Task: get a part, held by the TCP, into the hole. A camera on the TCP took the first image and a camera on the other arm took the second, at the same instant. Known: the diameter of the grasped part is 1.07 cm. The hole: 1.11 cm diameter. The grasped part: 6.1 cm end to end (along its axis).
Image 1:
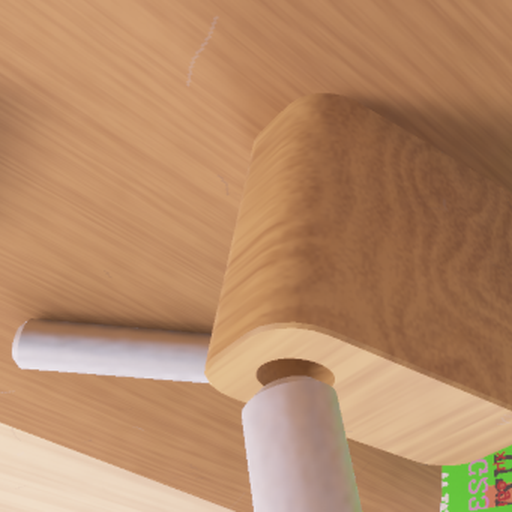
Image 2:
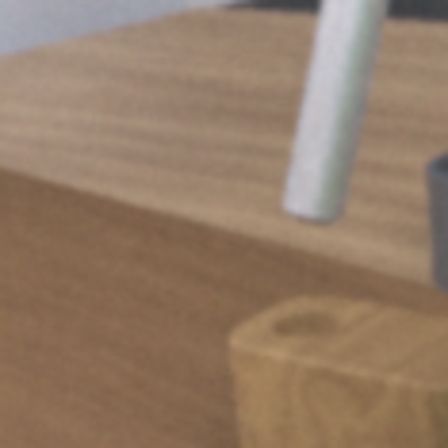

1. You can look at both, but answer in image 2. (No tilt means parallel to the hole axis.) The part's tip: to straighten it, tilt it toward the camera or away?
Away, by 1.6°.
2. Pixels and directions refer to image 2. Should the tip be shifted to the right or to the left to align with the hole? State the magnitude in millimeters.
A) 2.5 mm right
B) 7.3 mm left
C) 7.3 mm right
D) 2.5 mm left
D
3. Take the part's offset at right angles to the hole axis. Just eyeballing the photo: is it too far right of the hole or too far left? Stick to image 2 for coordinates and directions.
It's too far right.
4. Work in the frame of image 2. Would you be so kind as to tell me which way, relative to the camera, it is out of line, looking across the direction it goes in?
Away from the camera
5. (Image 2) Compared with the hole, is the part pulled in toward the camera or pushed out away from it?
Pushed out
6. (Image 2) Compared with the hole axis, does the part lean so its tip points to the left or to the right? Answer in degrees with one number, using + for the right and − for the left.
-16.3
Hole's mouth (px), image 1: (295, 377)
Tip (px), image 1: (288, 394)
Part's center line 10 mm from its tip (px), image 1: (302, 477)
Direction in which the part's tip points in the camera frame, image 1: [-0.28, -0.70, 0.65]
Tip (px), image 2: (311, 218)
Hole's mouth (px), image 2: (306, 324)
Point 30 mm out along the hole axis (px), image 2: (289, 149)
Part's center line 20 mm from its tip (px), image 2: (333, 107)
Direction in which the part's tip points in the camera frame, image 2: [-0.18, 0.94, 0.30]
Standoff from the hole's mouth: 12.1 mm
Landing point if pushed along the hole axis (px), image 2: (317, 283)
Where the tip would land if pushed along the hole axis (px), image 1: (301, 302)
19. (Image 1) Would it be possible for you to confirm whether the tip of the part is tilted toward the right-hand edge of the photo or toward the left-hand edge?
It is tilted toward the left-hand edge.
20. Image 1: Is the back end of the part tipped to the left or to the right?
right
